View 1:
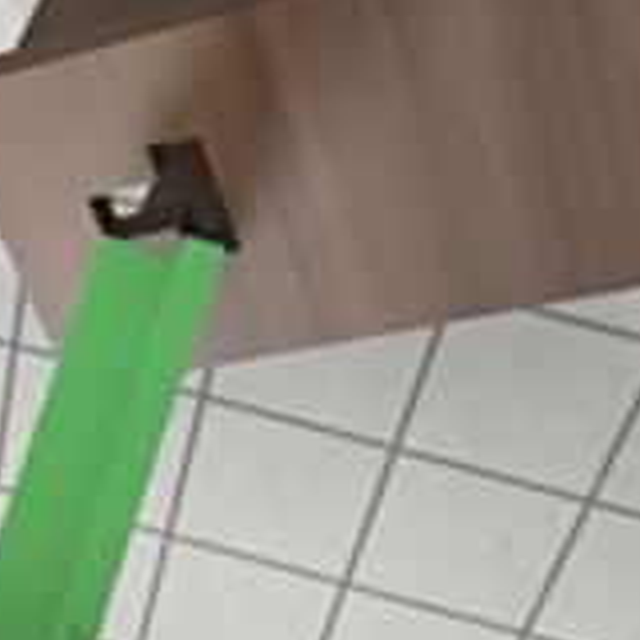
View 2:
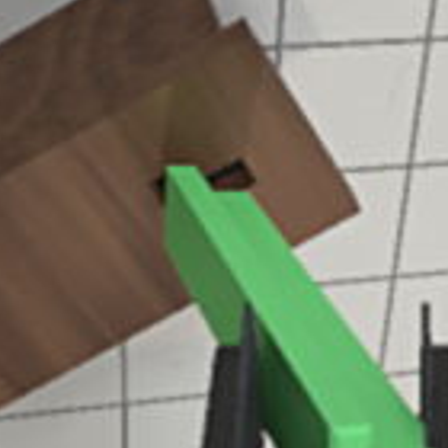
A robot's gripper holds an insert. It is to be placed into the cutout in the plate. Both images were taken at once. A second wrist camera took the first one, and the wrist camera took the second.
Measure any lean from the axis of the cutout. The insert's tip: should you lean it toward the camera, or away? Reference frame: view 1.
away
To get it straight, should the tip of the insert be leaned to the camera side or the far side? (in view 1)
Lean it 19° to the far side.
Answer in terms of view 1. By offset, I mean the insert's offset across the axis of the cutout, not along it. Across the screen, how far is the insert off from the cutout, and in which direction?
2 mm to the right
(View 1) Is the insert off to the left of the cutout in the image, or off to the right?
It's off to the right.
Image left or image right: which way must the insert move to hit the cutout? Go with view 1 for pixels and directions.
Image left
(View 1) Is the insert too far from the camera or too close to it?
Too far from the camera, by 1 mm.
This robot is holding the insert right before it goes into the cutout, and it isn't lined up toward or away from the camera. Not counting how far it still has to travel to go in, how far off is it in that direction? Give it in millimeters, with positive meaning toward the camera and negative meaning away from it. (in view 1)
-1 mm
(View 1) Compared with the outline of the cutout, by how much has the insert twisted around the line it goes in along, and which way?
Clockwise, 34°.
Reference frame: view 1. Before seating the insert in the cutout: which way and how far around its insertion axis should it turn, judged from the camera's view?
counterclockwise 34°
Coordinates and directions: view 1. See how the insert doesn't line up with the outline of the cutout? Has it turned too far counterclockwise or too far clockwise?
clockwise
